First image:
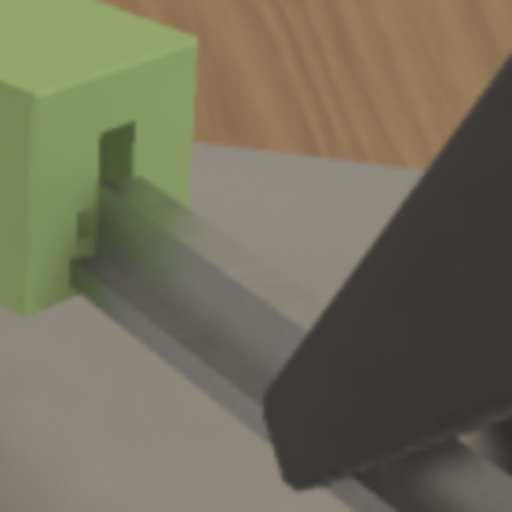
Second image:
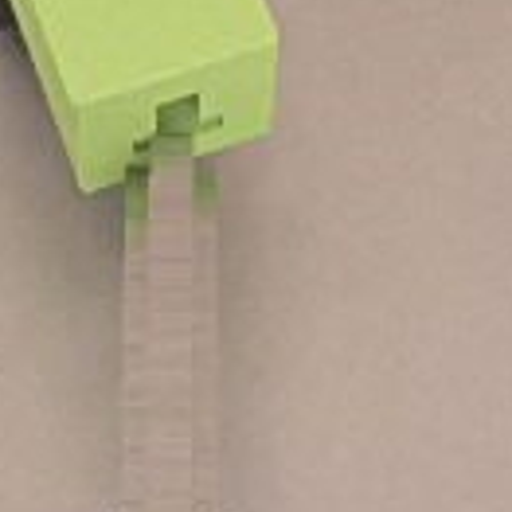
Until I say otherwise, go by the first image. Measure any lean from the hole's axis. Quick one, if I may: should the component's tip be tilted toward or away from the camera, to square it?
Toward
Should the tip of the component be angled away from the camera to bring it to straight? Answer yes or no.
no
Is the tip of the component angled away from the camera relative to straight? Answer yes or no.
yes
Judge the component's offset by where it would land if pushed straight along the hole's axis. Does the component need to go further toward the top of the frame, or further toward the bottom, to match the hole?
Further toward the top
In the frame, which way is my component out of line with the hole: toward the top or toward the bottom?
bottom
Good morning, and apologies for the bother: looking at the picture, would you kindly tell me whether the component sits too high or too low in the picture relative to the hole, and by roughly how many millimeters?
Too low, by 3.8 mm
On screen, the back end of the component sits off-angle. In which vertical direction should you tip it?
Up
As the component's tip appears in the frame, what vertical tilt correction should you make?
Tip tilted down
